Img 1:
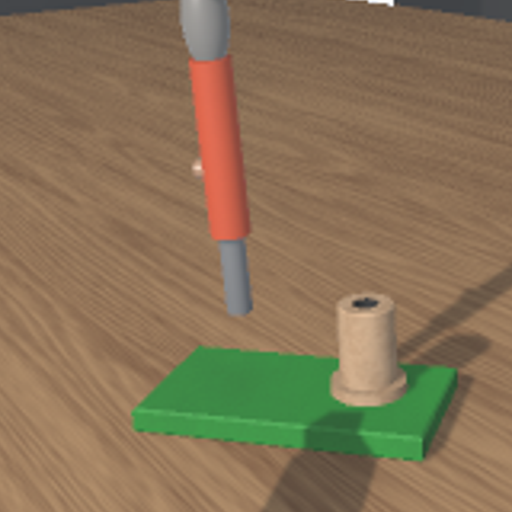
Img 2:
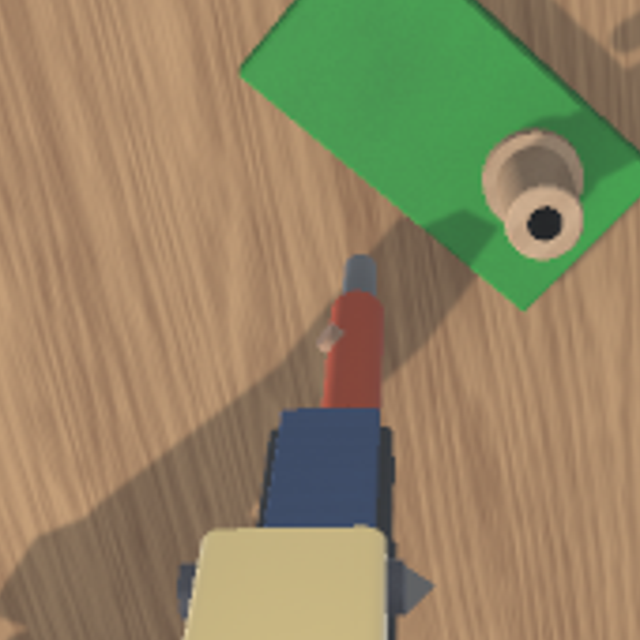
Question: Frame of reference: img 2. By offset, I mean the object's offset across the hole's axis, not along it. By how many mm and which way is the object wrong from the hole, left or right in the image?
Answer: 28.1 mm left

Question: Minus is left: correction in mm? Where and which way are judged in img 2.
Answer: 28.1 mm

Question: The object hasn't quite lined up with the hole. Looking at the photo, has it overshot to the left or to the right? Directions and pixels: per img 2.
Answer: It has overshot to the left.

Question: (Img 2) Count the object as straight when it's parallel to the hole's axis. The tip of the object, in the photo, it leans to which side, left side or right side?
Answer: right

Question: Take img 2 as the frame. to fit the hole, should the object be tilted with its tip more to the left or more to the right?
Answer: left
